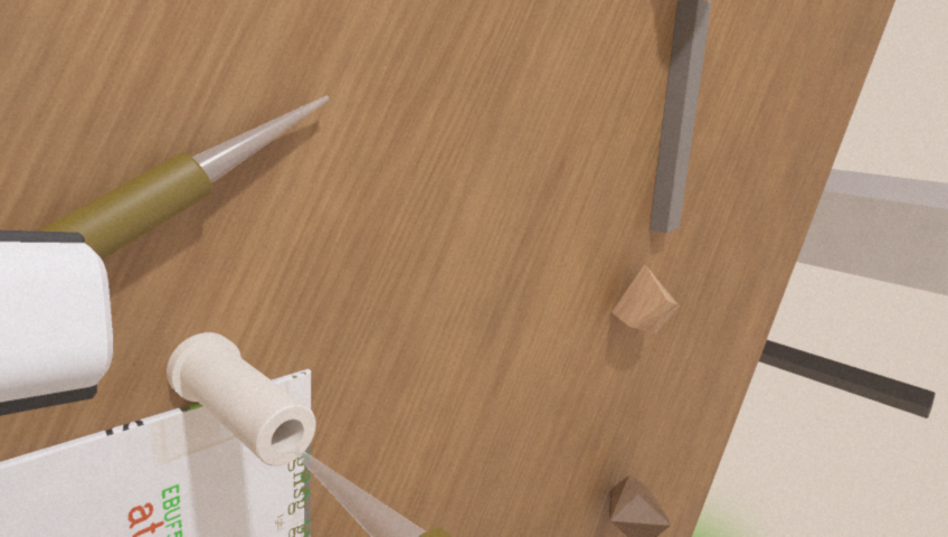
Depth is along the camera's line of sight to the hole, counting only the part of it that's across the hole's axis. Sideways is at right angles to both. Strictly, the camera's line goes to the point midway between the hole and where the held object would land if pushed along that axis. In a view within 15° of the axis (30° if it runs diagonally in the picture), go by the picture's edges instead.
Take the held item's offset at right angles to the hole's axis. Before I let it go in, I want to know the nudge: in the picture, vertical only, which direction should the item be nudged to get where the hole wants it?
Up
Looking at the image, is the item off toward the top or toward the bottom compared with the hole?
It's off toward the bottom of the image.
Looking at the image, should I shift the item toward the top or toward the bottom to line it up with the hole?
Shift it toward the top of the image.
